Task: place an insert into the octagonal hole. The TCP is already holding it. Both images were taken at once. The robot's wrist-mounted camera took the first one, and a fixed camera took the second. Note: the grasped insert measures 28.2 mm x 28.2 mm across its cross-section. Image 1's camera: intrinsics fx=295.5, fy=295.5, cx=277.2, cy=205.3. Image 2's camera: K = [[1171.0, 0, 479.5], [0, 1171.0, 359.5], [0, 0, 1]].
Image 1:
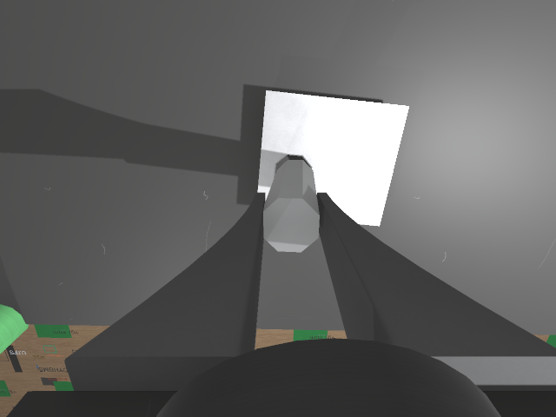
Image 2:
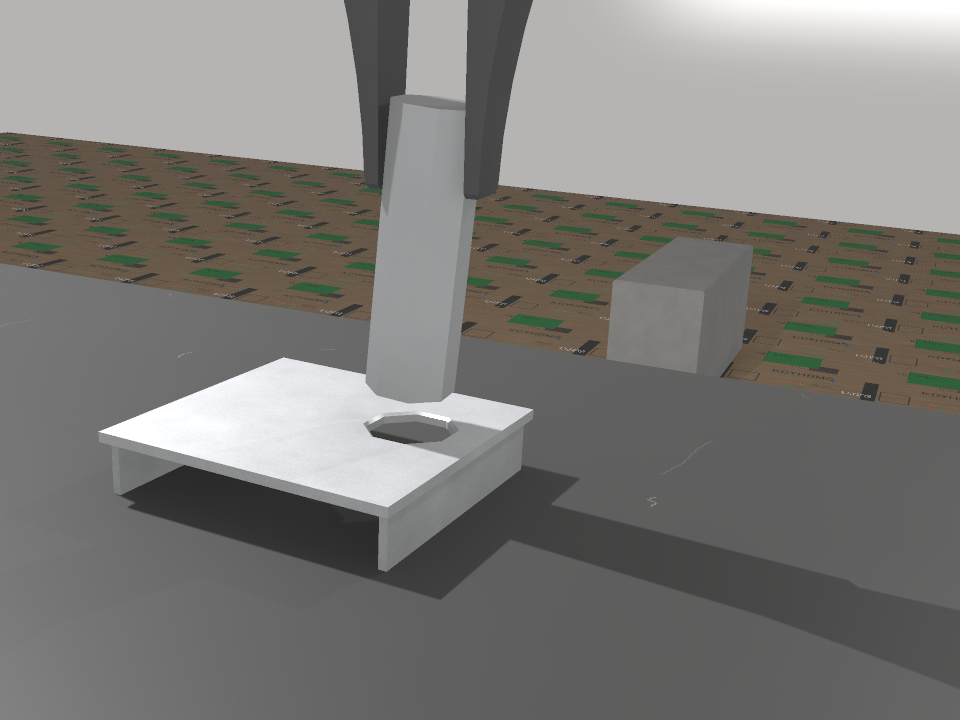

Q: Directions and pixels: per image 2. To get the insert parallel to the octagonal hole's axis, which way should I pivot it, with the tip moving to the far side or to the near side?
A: Near side

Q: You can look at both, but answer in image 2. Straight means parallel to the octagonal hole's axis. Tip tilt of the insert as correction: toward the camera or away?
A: As correction, the tip should be tilted 3° toward the camera.

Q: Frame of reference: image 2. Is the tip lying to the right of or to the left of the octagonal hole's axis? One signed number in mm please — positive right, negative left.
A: -1

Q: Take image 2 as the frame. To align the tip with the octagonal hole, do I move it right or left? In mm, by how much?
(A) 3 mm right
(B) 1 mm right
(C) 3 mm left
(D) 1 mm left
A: B

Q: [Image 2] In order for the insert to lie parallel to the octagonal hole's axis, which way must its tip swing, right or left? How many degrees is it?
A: Right, 4 deg
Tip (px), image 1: [294, 177]
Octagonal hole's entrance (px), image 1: [292, 172]
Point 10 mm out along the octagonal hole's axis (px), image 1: [293, 175]
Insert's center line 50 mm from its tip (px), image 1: [292, 196]
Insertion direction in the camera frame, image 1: [0.00, -0.35, 0.94]
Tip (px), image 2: [409, 386]
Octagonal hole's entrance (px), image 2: [411, 426]
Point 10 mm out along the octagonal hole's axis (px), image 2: [412, 399]
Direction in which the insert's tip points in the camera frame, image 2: [-0.11, 0.94, 0.33]
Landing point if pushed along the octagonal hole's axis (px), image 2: [408, 426]
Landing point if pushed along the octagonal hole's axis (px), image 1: [294, 172]
